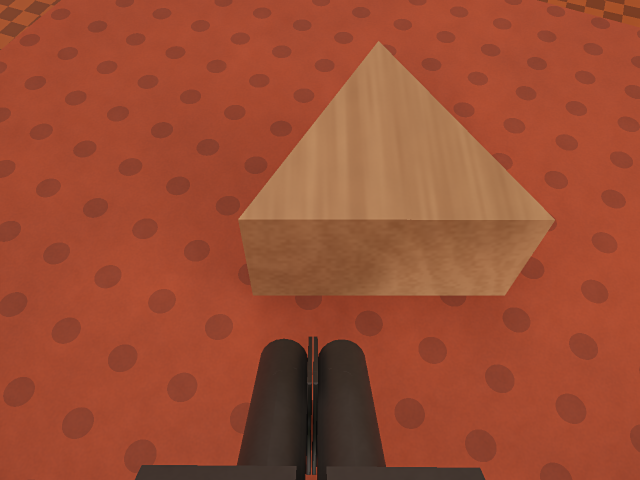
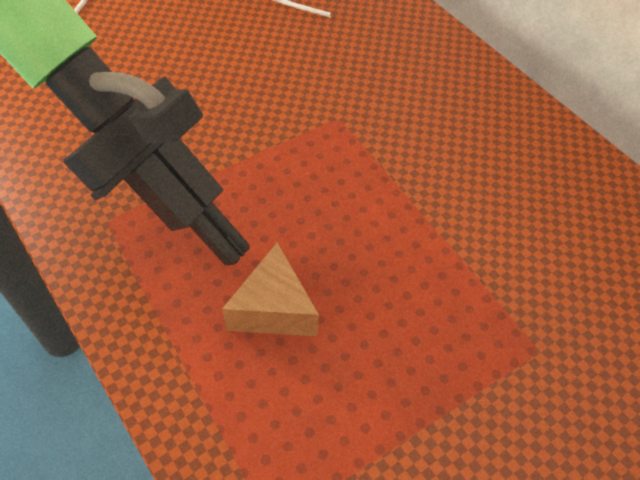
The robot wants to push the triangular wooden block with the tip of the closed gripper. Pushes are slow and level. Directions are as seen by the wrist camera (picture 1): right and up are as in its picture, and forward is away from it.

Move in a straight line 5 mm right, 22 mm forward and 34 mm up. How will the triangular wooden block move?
It slides, and turns clockwise by about 15° (seen from above).

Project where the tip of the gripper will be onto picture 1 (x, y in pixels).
[329, 236]

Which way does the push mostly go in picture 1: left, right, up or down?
up

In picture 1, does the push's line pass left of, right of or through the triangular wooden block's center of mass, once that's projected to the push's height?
Left of it

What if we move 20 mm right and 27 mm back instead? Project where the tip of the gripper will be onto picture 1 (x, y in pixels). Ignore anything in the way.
[413, 412]

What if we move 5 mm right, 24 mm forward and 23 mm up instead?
[330, 274]

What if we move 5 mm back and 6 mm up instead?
[312, 358]
